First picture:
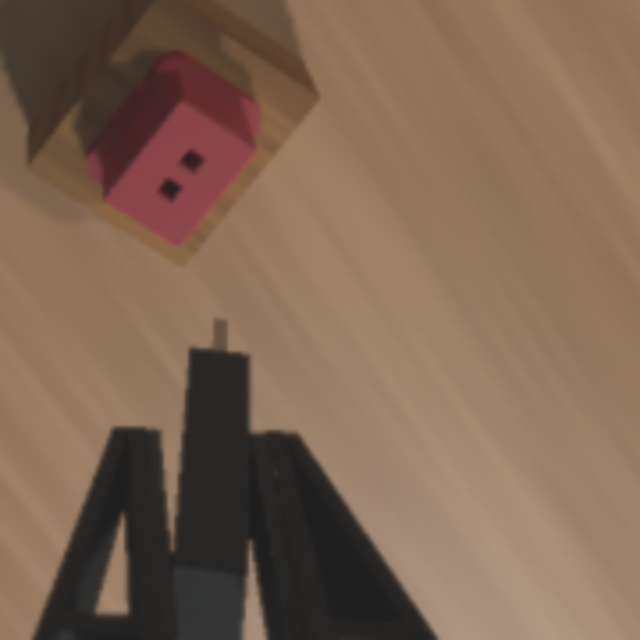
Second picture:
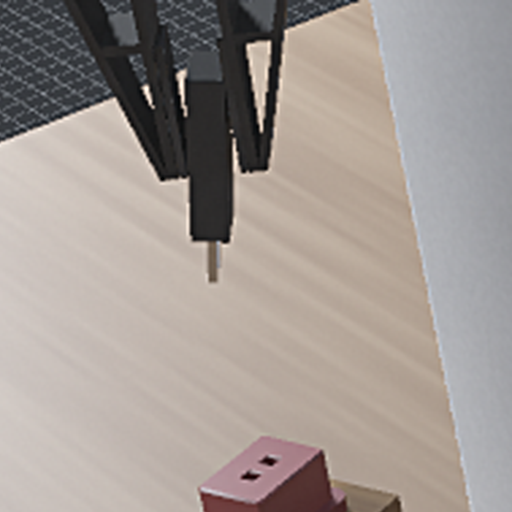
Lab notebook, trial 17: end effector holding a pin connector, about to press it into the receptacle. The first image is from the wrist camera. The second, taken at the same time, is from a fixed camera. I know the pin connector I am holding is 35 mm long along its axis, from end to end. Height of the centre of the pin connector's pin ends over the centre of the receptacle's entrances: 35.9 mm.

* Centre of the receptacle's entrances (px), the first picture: (180, 175)
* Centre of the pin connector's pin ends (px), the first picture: (219, 346)
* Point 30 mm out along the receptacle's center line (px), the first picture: (205, 311)
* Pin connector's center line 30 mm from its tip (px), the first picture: (208, 572)
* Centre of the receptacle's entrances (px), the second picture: (260, 467)
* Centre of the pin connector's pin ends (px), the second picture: (214, 273)
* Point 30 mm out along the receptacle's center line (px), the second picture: (226, 305)
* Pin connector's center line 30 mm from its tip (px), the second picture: (208, 97)
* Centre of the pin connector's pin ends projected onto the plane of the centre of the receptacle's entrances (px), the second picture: (256, 468)
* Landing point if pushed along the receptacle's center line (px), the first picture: (186, 176)

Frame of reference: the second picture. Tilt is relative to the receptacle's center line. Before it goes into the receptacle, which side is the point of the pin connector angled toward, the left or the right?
It's angled toward the left.

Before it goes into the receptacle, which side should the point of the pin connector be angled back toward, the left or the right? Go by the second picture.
It should be angled back toward the right.

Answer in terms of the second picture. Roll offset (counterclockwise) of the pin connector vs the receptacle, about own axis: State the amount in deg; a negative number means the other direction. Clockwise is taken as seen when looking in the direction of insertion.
+33.3

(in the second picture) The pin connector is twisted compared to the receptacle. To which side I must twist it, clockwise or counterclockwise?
Clockwise
